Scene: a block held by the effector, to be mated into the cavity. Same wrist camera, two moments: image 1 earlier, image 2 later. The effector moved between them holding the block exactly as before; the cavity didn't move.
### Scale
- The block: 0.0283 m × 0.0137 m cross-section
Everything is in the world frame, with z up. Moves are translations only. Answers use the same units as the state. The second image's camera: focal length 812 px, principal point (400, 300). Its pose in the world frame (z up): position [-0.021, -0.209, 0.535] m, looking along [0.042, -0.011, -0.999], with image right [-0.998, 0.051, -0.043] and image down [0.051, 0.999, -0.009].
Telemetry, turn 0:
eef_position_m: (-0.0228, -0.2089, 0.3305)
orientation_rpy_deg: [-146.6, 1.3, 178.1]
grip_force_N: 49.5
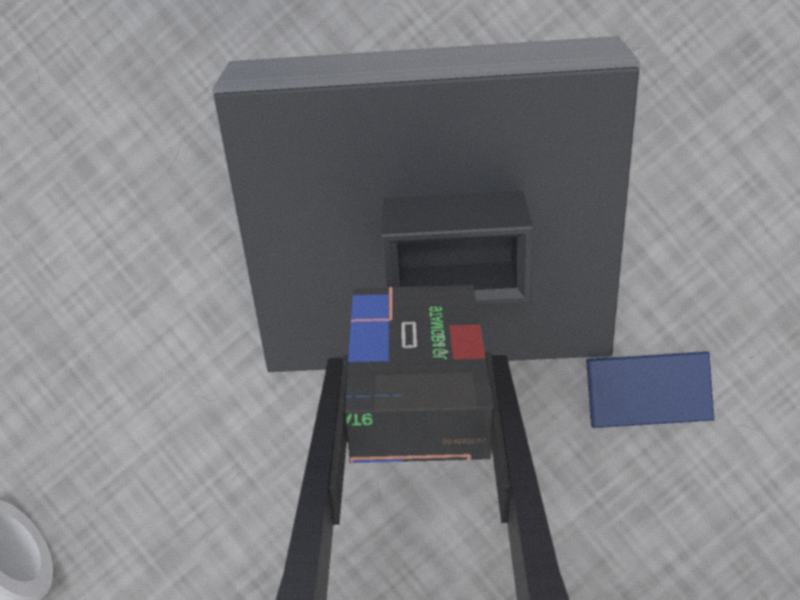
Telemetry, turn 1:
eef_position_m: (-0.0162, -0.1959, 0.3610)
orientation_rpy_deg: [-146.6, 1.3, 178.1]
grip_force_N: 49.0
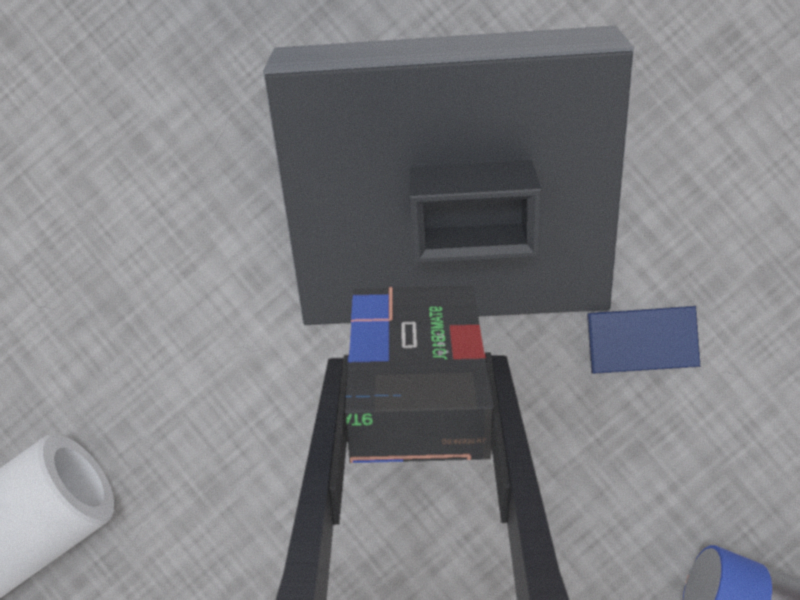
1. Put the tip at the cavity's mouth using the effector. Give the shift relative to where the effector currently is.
(-0.0179, -0.0222, -0.0331)
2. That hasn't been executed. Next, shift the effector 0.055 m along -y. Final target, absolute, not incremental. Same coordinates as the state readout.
(-0.0162, -0.2509, 0.3610)
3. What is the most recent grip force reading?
49.0 N
